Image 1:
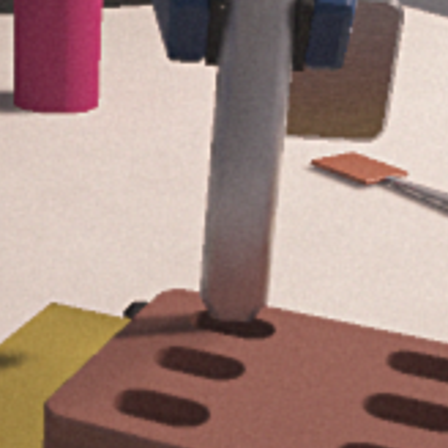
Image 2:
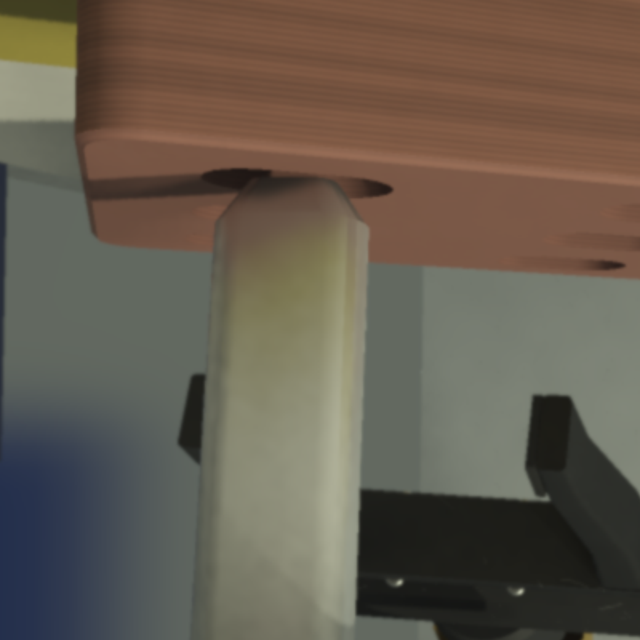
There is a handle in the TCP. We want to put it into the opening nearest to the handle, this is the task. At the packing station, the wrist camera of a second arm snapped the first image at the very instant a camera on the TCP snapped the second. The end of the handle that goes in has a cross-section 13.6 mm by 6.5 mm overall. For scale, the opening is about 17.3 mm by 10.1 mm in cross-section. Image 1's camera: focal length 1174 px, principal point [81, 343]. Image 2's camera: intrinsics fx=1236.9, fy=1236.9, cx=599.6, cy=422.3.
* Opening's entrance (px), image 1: [231, 324]
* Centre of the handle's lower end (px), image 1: [232, 317]
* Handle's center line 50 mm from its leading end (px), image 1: [255, 53]
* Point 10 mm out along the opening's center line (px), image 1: [236, 276]
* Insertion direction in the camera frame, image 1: [-0.02, 0.90, 0.44]
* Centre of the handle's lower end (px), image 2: [294, 185]
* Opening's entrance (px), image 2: [299, 184]
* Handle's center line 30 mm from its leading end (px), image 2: [278, 516]
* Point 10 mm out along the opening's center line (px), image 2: [297, 292]
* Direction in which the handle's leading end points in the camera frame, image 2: [0.00, -0.98, 0.18]
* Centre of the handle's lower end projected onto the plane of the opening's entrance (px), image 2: [294, 179]
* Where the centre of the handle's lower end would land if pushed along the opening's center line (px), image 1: [231, 320]
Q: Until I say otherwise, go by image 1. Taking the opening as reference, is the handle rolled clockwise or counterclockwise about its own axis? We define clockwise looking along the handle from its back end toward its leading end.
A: Counterclockwise
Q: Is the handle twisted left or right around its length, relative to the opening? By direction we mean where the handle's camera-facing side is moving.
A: Right
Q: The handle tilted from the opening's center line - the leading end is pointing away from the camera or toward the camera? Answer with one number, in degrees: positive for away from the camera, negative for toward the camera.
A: -10
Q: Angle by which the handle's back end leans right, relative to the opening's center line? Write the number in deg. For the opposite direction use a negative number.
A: 0
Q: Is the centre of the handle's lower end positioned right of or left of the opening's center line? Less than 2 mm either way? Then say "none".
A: none
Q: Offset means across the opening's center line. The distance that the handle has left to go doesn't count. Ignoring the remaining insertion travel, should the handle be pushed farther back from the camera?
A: No.
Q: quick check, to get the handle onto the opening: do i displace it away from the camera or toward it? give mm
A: toward the camera, 1.9 mm
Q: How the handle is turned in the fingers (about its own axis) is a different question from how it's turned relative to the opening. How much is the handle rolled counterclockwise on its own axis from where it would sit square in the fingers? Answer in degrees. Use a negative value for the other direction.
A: 0
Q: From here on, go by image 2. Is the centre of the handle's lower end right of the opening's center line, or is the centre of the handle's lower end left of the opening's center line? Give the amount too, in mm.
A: Left, 0.4 mm
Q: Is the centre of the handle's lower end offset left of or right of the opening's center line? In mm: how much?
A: Left, 0.4 mm
